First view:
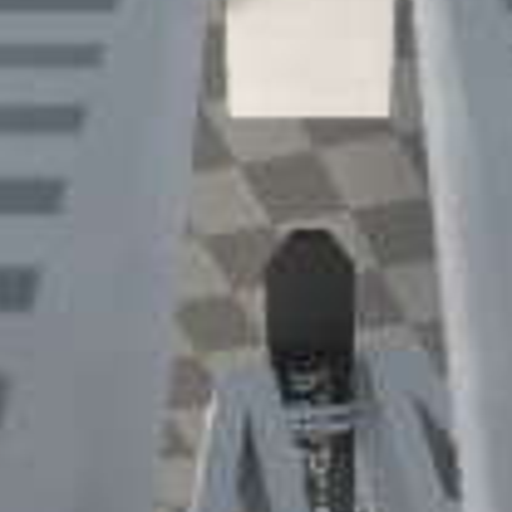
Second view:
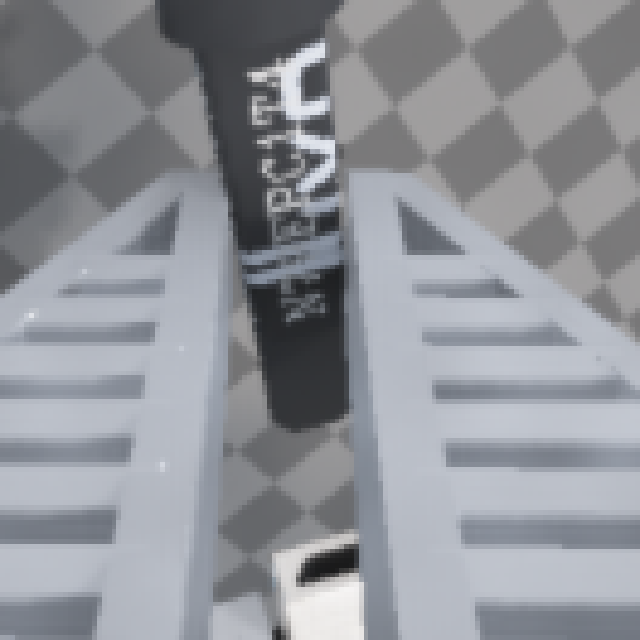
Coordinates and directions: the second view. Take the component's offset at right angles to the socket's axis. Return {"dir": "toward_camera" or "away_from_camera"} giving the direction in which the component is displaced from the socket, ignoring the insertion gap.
{"dir": "away_from_camera"}
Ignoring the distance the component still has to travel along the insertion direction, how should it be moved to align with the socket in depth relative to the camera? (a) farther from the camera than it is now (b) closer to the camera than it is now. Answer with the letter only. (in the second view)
b
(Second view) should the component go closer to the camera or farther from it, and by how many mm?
closer to the camera, 2.7 mm
